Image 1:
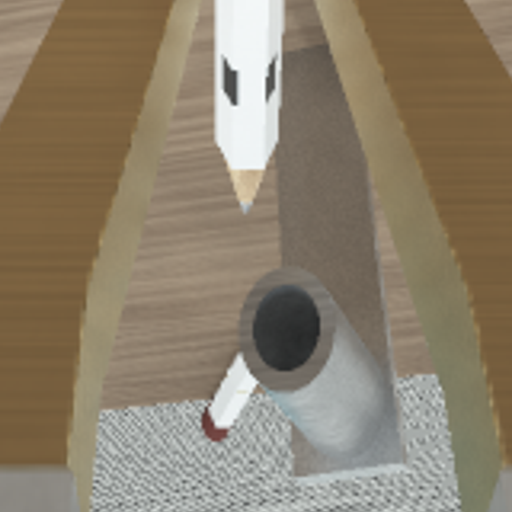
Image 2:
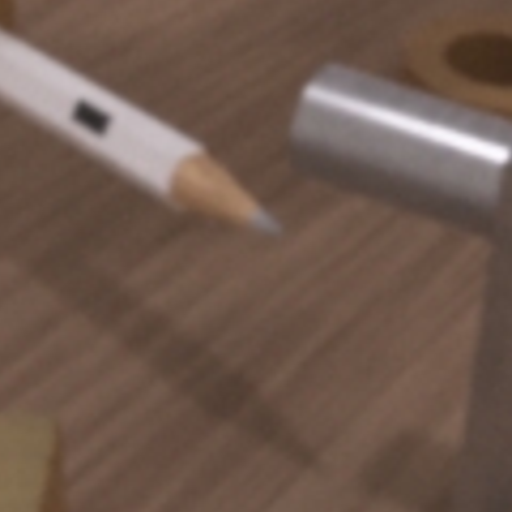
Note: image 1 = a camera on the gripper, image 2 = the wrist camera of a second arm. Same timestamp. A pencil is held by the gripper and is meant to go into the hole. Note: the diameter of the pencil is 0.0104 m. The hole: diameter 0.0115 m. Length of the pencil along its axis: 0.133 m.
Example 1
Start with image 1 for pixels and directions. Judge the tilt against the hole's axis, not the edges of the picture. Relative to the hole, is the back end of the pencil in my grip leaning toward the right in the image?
Yes
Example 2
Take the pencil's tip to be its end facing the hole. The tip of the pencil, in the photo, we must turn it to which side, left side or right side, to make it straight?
right
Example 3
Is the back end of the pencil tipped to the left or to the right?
right
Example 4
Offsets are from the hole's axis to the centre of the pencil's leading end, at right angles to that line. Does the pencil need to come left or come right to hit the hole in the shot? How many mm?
Right, 6.0 mm
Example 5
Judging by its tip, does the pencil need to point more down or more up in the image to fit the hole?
up
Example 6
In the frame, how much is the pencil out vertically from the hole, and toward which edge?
17.0 mm, toward the top edge
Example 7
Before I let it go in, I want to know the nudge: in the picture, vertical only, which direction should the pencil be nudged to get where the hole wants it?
Down
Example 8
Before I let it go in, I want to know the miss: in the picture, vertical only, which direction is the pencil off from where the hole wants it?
Up
